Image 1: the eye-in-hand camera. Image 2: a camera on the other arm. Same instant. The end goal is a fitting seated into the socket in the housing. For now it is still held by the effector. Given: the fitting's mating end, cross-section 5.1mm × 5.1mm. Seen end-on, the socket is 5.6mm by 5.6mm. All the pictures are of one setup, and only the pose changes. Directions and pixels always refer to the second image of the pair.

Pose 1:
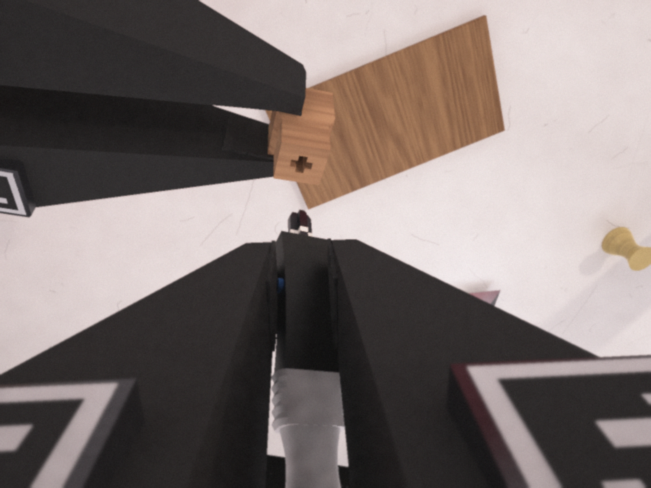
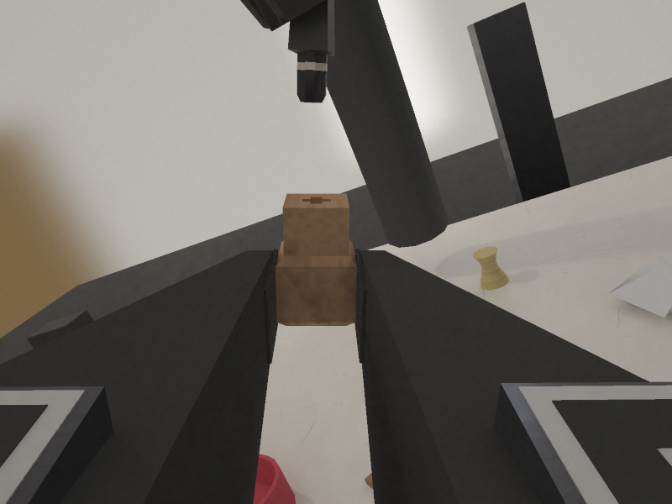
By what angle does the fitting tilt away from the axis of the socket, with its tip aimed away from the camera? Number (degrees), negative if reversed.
-2
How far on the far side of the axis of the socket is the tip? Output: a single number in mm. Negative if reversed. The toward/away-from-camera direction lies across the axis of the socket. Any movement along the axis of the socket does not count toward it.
-1.0
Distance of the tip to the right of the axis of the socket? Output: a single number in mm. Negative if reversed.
-0.9
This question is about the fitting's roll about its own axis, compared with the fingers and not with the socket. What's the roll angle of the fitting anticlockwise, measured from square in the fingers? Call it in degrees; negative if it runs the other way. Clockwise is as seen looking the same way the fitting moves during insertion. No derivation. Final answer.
-21
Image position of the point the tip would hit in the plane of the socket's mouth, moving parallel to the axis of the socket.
x=311, y=201
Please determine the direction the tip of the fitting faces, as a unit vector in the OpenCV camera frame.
[-0.04, 0.95, 0.30]

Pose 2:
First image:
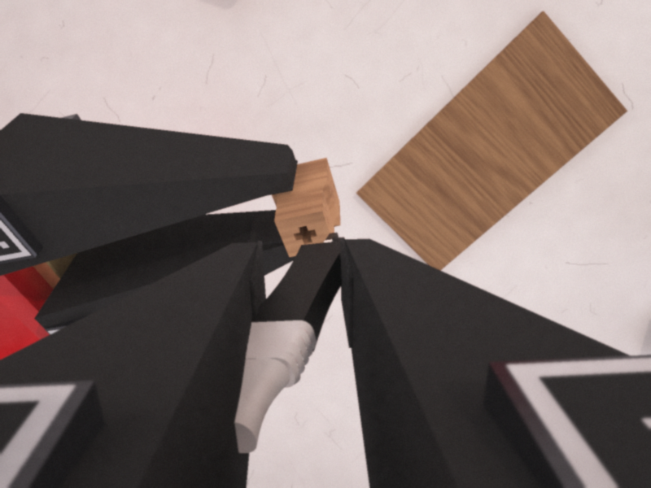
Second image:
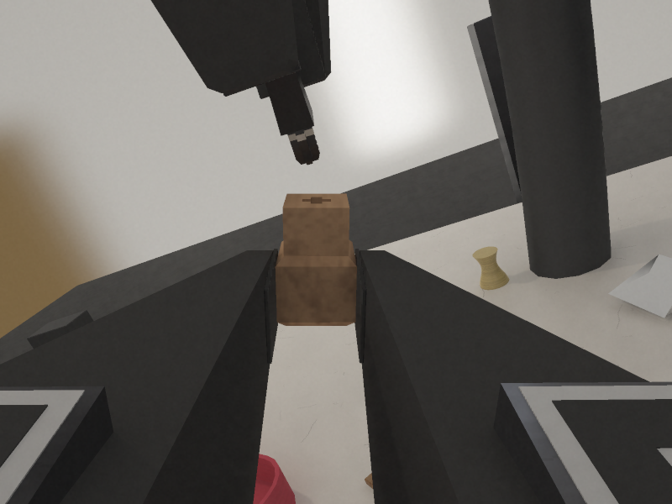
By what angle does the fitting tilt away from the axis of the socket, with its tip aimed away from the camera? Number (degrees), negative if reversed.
12
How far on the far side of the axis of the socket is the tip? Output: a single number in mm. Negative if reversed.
8.5
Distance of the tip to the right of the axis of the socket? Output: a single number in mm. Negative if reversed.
-1.3
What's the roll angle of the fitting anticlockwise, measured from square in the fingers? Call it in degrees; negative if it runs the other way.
13
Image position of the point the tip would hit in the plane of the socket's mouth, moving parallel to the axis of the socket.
x=310, y=191
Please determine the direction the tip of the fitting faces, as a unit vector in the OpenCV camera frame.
[0.27, 0.82, 0.51]

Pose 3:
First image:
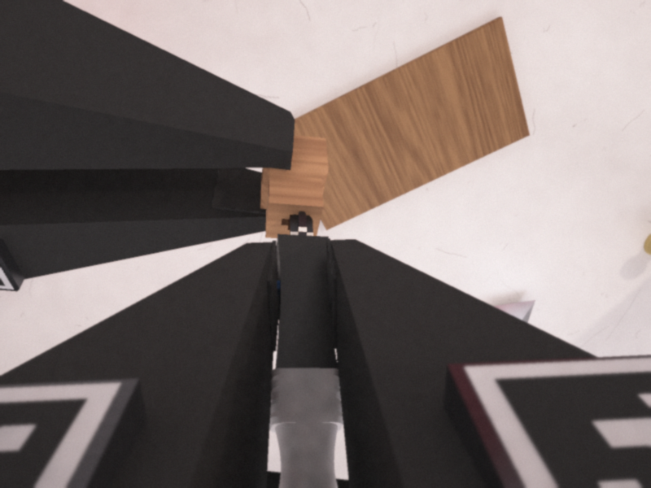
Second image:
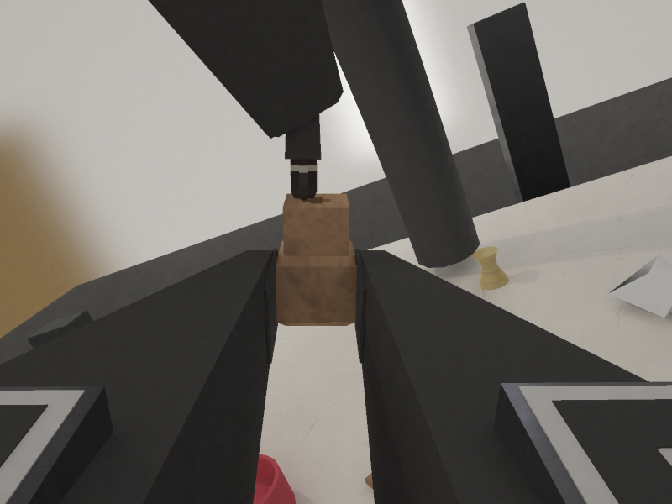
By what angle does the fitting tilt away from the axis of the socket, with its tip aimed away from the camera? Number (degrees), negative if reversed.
0
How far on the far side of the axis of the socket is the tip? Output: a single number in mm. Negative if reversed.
1.5
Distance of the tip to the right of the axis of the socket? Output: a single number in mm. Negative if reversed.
-2.4
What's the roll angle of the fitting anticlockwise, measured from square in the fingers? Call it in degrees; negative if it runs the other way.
-7
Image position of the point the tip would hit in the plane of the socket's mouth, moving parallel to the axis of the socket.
x=304, y=198
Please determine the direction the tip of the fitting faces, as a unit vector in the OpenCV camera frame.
[-0.01, 0.94, 0.33]

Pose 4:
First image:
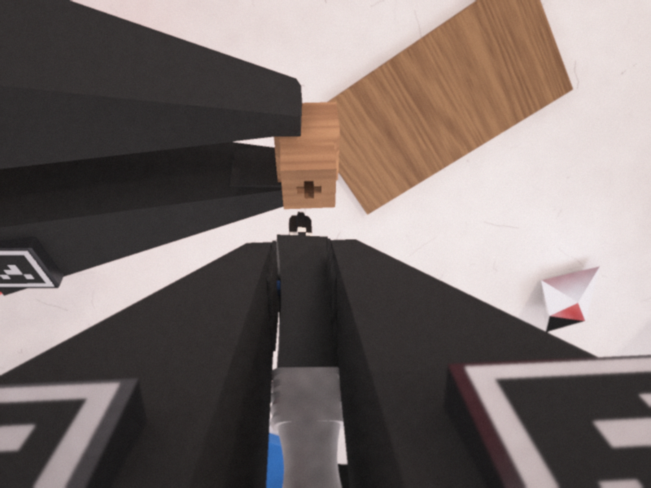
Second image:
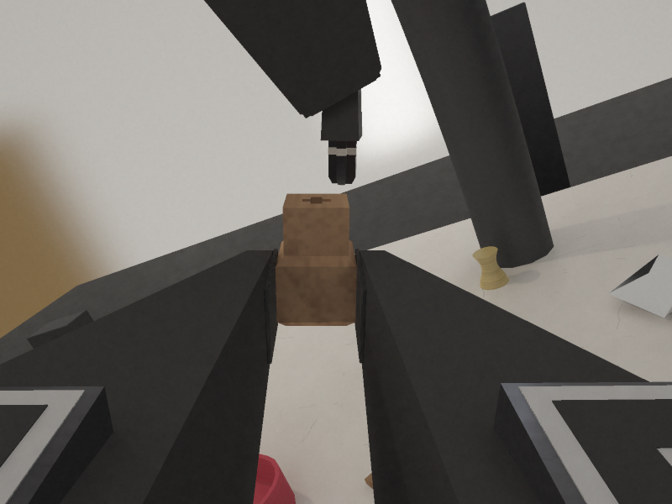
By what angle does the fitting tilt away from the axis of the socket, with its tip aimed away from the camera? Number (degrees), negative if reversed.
0
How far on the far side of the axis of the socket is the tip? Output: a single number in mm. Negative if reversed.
-2.3
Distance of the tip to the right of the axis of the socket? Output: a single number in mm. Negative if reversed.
4.9
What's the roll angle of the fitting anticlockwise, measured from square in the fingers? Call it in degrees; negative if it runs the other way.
-8
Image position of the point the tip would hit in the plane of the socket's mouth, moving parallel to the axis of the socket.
x=341, y=203
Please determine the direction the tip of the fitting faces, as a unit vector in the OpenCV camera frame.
[-0.01, 0.95, 0.32]

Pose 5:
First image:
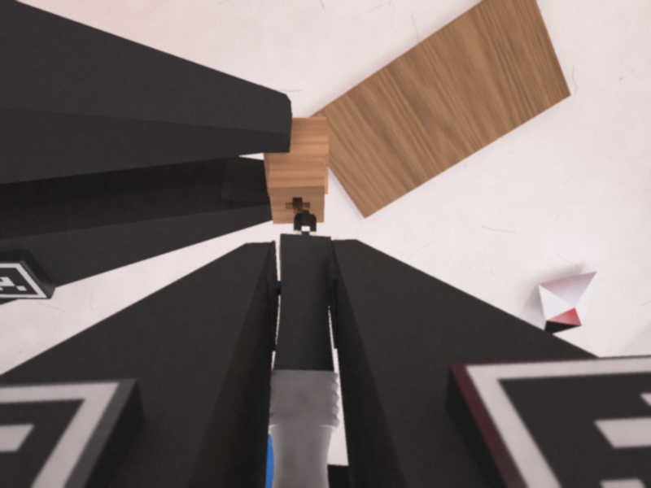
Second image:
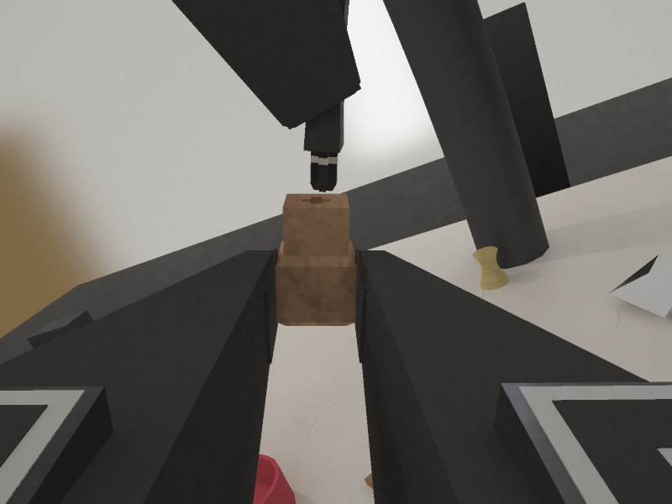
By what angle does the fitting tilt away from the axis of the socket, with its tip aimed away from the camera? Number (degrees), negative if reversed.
2
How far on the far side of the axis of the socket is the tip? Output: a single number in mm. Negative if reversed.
1.6
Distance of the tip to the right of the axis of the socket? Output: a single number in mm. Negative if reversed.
1.3
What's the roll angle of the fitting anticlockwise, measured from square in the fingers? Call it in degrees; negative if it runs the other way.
-6
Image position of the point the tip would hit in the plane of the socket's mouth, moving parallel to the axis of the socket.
x=323, y=198
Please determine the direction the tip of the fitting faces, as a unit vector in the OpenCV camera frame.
[-0.04, 0.93, 0.37]
